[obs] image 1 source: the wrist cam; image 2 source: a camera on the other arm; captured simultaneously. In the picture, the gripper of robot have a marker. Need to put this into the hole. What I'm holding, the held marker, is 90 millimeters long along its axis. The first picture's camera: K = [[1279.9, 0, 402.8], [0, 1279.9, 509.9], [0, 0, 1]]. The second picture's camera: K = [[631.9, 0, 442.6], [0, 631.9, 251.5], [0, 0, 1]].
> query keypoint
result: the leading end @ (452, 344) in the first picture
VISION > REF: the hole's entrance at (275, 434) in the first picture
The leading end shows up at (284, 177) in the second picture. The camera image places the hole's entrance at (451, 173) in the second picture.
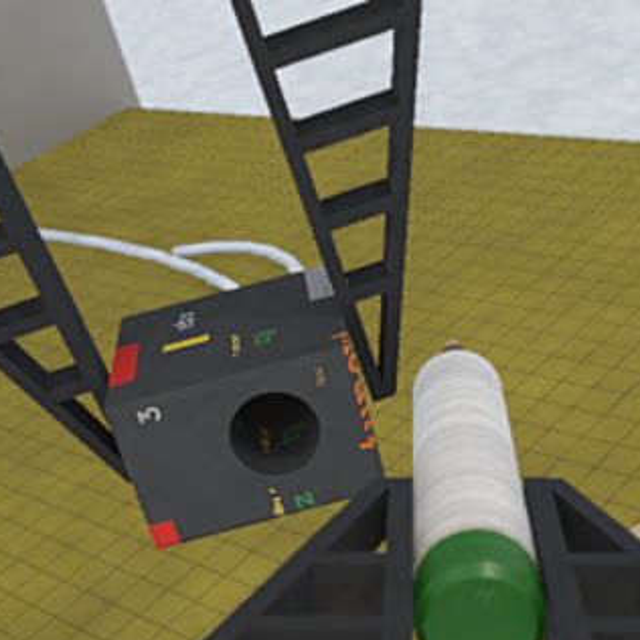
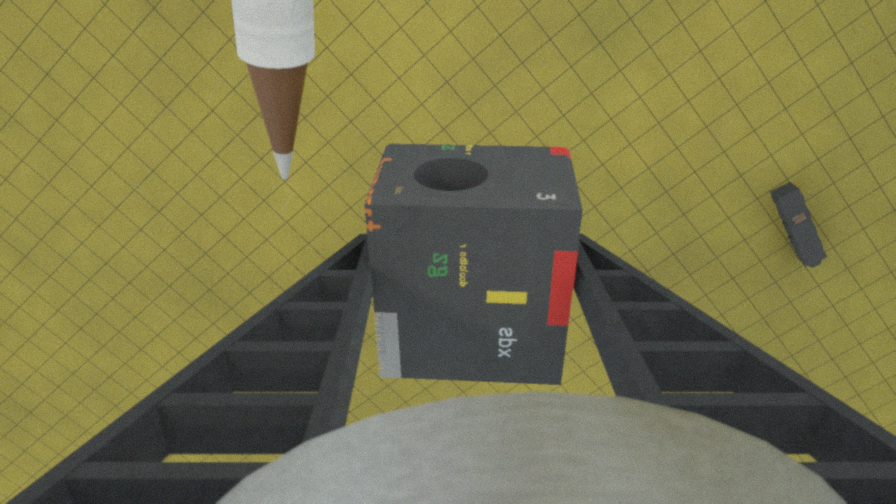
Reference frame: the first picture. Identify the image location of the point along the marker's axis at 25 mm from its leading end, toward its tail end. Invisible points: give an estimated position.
(457, 396)

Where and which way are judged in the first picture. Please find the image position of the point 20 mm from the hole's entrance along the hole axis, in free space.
(281, 490)

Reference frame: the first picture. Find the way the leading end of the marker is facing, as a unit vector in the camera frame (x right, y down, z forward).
[0.01, -0.40, 0.92]

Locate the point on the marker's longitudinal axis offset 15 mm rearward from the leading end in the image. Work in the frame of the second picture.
(279, 102)

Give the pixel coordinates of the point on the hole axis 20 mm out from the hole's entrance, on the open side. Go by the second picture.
(450, 71)

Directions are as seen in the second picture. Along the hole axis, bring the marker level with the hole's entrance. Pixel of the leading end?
(286, 189)

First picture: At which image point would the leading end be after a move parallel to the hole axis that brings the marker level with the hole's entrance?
(449, 338)

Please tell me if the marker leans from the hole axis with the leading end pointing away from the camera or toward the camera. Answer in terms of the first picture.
Away

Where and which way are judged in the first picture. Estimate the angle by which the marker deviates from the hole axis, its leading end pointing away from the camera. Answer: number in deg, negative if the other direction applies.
6

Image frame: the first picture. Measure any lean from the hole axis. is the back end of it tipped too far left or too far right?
left

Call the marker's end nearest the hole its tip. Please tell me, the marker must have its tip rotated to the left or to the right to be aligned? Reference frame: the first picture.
To the left.

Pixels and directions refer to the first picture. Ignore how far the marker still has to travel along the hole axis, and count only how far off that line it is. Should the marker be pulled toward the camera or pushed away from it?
pushed

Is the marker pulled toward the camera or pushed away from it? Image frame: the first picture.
pulled

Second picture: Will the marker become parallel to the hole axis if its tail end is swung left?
Yes

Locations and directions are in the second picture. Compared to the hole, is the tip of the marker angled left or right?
Left.
